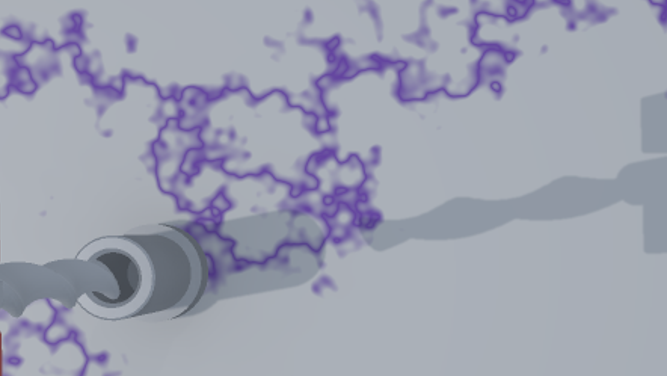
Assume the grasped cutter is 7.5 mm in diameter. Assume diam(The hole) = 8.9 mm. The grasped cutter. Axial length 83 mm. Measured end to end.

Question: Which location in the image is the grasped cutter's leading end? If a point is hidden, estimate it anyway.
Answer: (104, 279)
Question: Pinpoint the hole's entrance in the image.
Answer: (111, 278)
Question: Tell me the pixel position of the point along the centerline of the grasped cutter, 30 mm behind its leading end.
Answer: (28, 288)
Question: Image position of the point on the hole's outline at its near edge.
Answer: (137, 275)
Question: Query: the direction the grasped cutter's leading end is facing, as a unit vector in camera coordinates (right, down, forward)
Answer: [-0.03, 0.00, 1.00]
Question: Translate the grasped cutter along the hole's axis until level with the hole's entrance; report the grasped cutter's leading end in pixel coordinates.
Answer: (130, 276)
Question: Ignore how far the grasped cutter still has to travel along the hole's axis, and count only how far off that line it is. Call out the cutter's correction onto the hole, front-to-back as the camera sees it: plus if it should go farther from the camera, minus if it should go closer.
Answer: +3 mm
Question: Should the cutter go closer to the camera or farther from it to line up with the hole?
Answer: Farther
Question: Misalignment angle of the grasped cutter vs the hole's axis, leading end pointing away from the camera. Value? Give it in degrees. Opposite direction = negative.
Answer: 1
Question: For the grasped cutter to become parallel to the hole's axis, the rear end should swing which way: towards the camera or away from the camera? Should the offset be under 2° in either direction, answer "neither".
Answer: neither
